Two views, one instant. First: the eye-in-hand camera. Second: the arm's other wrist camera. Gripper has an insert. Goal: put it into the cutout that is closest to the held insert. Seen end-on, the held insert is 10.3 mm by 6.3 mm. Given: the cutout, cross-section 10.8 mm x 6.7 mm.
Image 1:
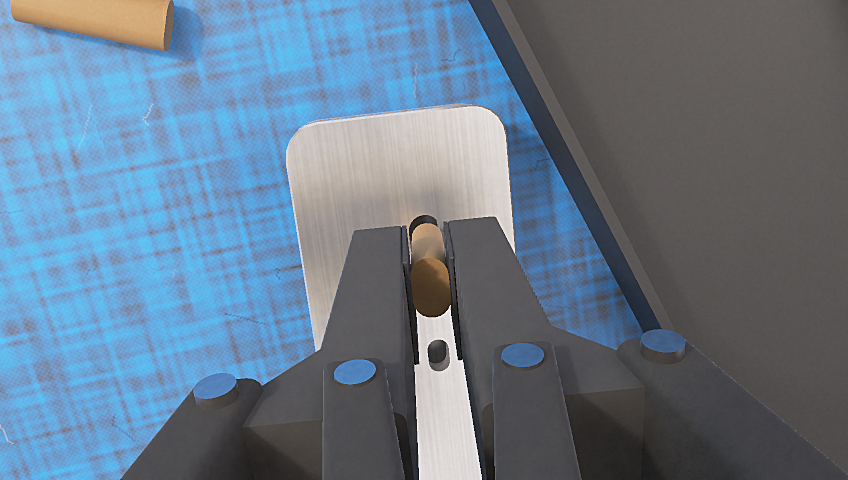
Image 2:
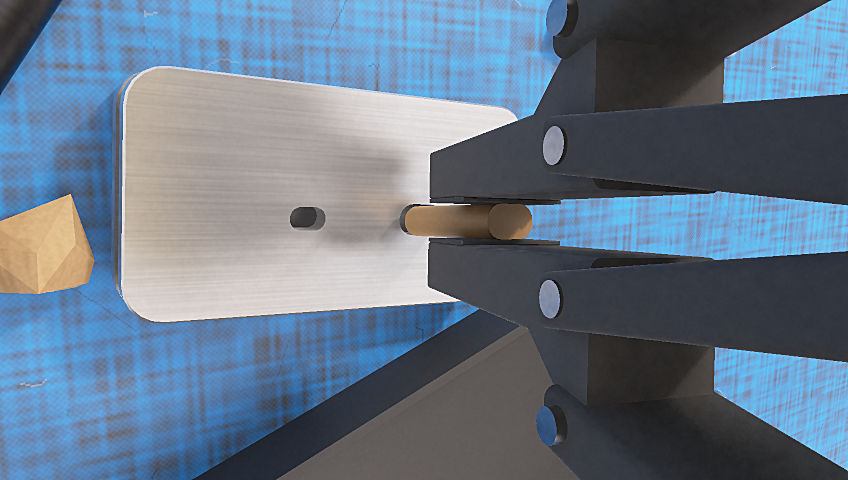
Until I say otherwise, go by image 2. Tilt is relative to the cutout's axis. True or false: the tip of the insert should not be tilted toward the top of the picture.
False
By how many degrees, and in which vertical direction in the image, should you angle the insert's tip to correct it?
7° up
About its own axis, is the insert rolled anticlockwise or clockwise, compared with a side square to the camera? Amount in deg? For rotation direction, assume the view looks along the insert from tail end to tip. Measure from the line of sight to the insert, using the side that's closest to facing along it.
0°
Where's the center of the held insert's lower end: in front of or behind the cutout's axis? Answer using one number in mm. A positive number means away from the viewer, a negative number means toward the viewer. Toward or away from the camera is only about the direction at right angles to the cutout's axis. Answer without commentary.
-0.9
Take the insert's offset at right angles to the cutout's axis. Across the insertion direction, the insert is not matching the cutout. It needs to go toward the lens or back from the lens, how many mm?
Back from the lens, 0.9 mm.
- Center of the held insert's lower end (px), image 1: [428, 247]
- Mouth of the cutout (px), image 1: [425, 240]
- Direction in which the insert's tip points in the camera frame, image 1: [-0.01, -0.22, 0.97]
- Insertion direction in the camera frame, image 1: [-0.13, -0.21, 0.97]
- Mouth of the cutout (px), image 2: [420, 219]
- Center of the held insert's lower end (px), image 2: [425, 221]
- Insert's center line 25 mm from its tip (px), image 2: [499, 221]
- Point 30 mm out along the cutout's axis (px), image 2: [507, 240]
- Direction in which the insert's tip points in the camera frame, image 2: [-0.53, -0.03, 0.85]
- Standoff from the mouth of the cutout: 3.3 mm
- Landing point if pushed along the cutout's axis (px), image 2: [417, 219]
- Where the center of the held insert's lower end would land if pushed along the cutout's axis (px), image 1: [425, 244]
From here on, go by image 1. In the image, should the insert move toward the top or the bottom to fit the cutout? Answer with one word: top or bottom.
top
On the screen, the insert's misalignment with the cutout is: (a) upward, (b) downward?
(b) downward
